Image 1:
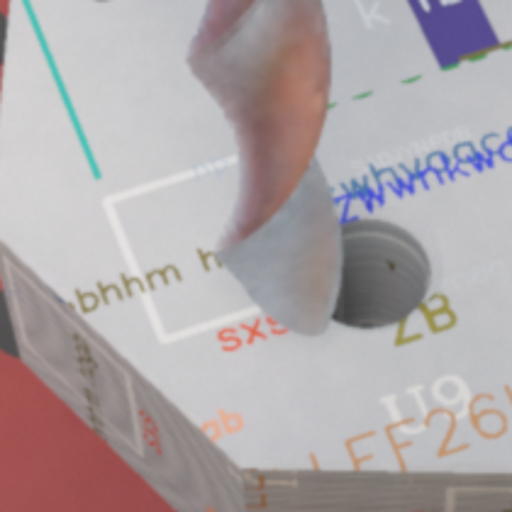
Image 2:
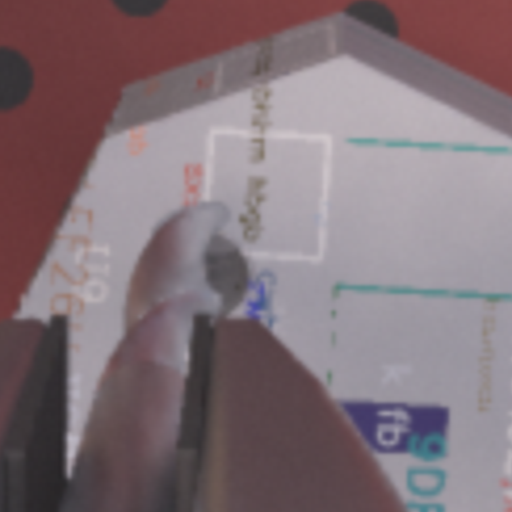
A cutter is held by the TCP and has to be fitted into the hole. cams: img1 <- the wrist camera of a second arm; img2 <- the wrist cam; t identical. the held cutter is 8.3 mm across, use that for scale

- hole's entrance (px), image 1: (367, 266)
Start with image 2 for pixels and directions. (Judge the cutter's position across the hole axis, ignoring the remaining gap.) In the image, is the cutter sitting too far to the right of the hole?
No
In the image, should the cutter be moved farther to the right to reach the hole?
Yes
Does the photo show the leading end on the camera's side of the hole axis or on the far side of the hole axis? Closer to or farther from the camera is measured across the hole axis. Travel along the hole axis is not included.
camera's side
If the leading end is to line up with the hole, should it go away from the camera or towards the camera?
away
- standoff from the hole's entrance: 0.3 cm
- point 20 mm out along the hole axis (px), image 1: (367, 93)
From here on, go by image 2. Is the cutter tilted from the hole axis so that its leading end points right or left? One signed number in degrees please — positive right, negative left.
1
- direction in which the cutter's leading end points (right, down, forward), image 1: [0.02, 0.39, 0.92]
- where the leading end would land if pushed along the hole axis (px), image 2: (193, 211)
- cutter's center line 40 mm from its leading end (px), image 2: (145, 425)
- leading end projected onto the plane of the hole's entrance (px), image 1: (283, 318)
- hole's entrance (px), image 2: (205, 281)
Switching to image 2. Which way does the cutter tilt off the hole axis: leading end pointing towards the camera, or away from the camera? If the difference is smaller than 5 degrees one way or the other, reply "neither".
neither
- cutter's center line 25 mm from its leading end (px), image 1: (260, 73)
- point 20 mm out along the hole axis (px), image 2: (190, 378)
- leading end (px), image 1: (282, 293)
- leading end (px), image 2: (190, 224)
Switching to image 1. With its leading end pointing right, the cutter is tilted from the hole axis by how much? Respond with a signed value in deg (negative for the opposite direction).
1
